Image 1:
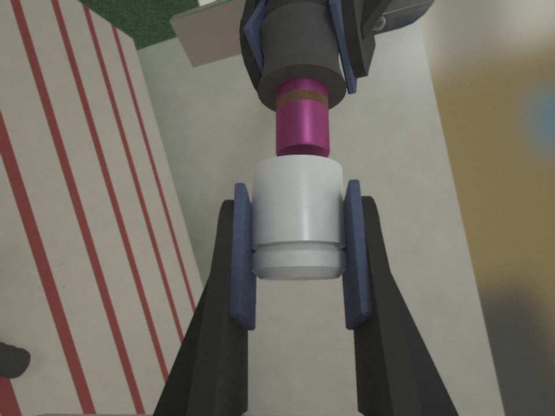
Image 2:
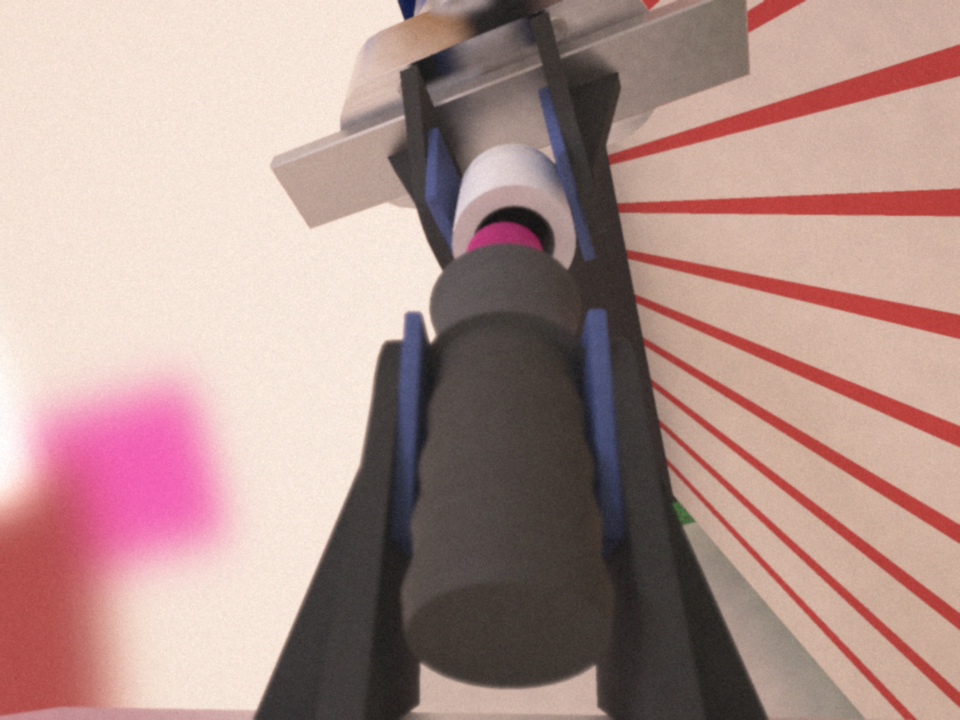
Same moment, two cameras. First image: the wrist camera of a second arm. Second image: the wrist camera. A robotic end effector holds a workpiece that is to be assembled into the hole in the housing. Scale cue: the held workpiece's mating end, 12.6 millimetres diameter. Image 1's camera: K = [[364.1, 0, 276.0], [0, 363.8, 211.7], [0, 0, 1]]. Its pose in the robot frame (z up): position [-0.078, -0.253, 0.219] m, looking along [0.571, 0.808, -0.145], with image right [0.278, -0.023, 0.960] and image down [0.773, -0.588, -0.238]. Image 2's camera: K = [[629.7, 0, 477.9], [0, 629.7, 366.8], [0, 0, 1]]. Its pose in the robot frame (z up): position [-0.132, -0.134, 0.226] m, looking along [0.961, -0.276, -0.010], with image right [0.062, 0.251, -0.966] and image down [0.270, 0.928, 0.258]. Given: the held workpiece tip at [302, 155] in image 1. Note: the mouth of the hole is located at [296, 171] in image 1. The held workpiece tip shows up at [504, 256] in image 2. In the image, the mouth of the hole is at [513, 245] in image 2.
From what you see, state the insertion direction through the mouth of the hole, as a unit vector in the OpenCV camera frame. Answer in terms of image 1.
[0.01, 0.97, -0.22]
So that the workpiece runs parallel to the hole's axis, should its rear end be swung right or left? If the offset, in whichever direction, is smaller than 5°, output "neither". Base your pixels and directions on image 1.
neither
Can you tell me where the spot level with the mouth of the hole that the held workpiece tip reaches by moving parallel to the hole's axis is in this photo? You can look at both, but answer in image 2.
[504, 246]
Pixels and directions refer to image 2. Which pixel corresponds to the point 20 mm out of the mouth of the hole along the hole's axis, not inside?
[515, 305]
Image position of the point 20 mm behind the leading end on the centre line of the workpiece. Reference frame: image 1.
[301, 80]
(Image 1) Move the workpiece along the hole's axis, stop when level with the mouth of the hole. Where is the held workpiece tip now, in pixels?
[303, 171]
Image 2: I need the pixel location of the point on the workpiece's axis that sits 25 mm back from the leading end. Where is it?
[505, 347]
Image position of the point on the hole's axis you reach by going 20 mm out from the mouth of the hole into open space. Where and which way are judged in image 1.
[294, 93]
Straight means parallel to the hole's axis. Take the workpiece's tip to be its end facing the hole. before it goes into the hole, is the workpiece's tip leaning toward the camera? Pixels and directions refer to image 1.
yes
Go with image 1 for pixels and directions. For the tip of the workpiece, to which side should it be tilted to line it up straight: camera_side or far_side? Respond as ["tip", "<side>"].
["tip", "far_side"]
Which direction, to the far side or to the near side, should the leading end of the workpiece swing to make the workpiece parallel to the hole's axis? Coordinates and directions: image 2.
Far side
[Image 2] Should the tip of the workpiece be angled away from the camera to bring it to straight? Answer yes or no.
yes
